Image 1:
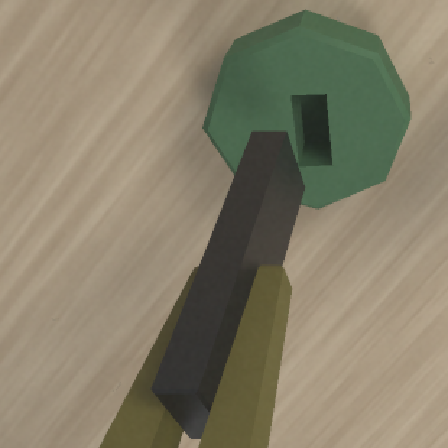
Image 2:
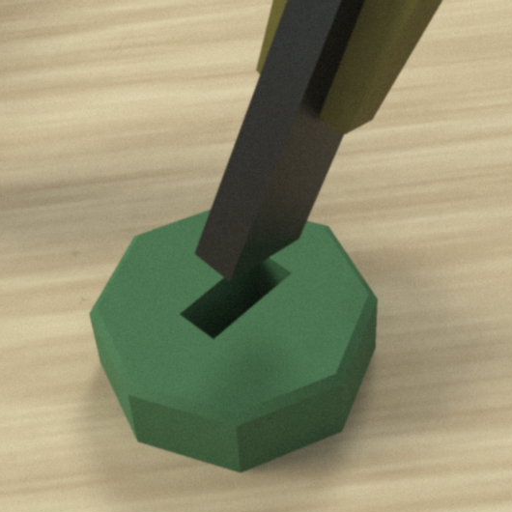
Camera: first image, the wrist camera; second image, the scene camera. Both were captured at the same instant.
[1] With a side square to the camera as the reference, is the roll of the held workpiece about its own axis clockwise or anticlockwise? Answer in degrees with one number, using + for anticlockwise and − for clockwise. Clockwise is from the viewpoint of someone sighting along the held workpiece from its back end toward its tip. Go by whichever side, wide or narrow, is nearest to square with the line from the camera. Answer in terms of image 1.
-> 25
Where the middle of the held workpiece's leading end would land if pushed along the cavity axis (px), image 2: (252, 314)

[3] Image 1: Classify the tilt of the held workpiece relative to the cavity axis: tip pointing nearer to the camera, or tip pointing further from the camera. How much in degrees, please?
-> 21° nearer
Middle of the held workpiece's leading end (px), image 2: (247, 248)
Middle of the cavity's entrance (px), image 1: (312, 131)
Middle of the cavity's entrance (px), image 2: (236, 293)
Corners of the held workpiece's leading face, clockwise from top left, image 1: (255, 130), (285, 130), (303, 184), (275, 184)
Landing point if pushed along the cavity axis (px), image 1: (289, 126)

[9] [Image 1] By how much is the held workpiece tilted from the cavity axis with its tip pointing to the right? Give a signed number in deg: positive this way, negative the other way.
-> 3

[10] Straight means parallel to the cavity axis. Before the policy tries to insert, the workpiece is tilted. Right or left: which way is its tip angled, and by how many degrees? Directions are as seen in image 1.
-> Right, 3 degrees
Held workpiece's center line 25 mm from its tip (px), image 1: (245, 261)
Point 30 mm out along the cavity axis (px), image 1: (297, 200)
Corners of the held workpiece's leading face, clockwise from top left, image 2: (197, 256), (264, 217), (294, 240), (228, 280)
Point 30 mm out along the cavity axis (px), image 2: (224, 157)
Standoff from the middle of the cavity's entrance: 15 mm

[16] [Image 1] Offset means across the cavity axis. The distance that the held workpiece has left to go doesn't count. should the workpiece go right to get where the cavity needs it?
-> yes

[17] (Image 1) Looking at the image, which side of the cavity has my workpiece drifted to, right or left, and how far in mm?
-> Left, 5 mm
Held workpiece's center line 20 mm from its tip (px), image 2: (289, 141)

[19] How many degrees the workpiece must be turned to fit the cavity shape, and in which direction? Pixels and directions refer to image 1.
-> 3° clockwise

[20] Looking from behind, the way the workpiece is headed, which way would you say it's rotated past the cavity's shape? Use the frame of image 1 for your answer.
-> Counterclockwise.
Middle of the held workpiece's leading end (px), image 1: (280, 158)
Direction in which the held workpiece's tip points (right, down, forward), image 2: [-0.30, 0.71, 0.64]
